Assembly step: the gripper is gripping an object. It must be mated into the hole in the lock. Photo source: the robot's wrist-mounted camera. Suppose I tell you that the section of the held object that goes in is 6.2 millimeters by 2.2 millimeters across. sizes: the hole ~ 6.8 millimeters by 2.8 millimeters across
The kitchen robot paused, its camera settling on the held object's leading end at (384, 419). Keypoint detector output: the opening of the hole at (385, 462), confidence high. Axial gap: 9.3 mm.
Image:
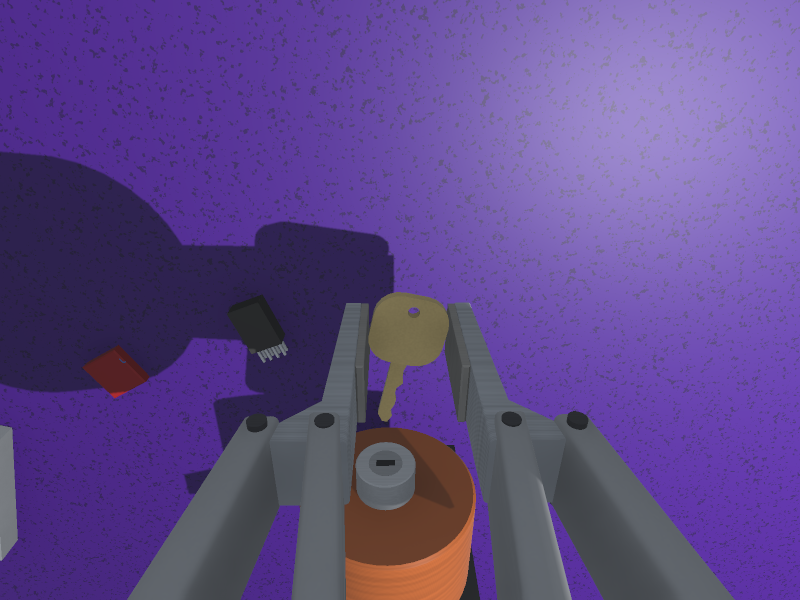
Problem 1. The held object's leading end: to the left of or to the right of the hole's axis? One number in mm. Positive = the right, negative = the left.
-0.3
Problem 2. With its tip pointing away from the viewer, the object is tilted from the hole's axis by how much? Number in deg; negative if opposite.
-1
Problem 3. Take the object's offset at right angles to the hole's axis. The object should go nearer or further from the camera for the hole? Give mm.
Nearer, 12.5 mm.
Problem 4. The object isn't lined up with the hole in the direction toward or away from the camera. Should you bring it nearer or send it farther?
Nearer
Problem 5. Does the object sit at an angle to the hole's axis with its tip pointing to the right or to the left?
left
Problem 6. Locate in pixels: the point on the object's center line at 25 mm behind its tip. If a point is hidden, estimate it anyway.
(399, 364)
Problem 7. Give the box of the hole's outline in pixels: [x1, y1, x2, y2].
[376, 459, 395, 465]
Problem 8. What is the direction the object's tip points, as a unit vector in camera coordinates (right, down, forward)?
[-0.22, 0.88, 0.43]
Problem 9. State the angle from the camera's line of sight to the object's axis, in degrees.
51
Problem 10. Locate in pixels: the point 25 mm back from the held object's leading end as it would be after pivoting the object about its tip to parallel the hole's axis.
(384, 363)
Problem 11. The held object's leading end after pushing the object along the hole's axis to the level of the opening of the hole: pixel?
(384, 438)
